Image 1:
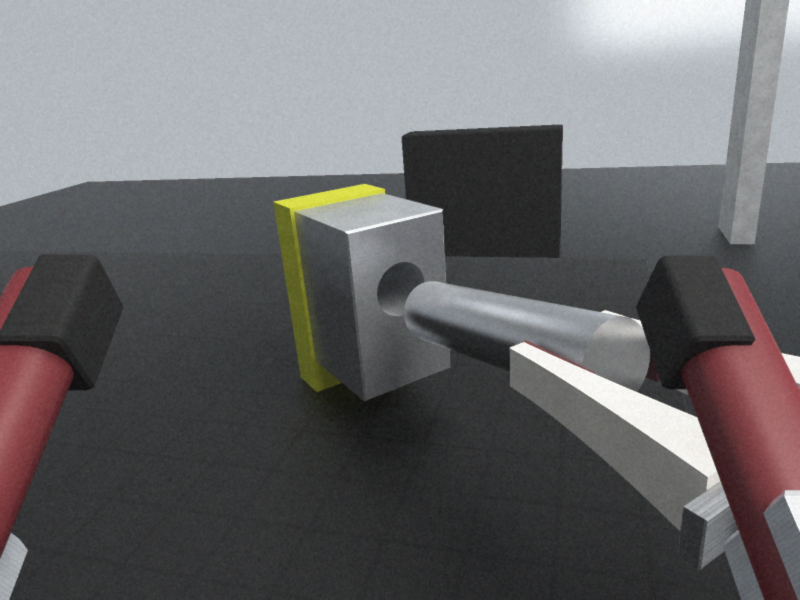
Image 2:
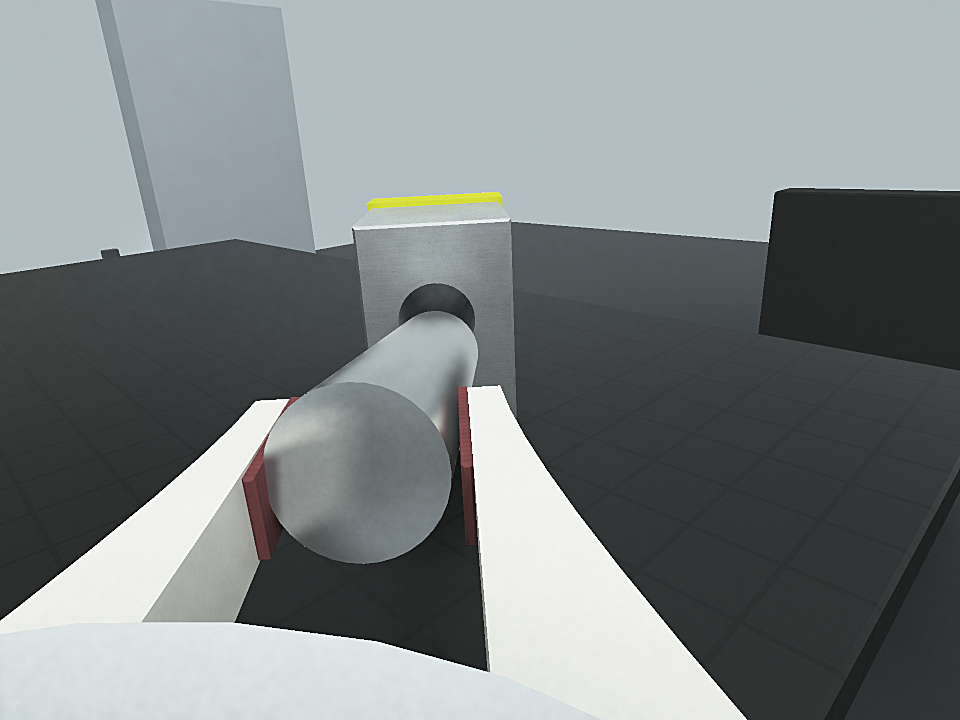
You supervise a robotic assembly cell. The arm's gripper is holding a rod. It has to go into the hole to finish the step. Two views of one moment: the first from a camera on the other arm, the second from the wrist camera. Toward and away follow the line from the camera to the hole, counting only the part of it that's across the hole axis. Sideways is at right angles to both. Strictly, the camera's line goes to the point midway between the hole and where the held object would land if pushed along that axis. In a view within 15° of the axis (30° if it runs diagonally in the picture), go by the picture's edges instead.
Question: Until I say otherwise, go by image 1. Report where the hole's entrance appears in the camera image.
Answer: (401, 289)
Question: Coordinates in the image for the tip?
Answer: (430, 310)
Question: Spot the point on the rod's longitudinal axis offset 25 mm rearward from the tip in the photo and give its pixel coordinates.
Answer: (455, 317)
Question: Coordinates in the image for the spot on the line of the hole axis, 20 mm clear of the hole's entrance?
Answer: (421, 298)
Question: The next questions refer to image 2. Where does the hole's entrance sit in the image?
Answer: (436, 320)
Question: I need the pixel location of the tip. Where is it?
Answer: (435, 353)
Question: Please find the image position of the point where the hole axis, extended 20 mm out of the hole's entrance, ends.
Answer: (436, 335)
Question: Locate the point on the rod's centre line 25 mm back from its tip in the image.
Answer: (428, 364)
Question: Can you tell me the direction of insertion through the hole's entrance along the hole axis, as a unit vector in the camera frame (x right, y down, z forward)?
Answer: [-0.05, -0.35, 0.94]
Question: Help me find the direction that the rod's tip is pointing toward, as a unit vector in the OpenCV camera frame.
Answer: [0.03, -0.17, 0.98]
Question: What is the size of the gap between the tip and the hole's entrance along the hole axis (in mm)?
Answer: 28.7
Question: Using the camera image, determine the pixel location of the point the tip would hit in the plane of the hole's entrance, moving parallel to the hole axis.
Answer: (437, 330)
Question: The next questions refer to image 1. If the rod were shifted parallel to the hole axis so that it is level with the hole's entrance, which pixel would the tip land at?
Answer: (401, 296)
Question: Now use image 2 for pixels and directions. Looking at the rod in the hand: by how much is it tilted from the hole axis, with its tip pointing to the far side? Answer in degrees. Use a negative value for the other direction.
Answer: 10
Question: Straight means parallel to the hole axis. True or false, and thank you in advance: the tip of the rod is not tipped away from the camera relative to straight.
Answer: False
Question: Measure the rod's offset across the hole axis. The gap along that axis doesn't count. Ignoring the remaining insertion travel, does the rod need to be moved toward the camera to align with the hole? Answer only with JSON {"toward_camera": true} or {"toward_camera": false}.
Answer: {"toward_camera": true}
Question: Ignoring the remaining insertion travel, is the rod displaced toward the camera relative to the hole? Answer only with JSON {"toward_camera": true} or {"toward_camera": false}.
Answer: {"toward_camera": false}
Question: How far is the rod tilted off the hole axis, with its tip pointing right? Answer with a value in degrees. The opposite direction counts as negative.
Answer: 5
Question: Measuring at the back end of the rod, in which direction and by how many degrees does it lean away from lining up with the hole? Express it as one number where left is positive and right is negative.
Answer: +5°
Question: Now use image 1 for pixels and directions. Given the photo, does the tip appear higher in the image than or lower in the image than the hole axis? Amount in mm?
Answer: 3.5 mm lower
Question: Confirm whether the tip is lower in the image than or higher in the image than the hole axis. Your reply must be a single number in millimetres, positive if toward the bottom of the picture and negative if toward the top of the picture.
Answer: 3.5
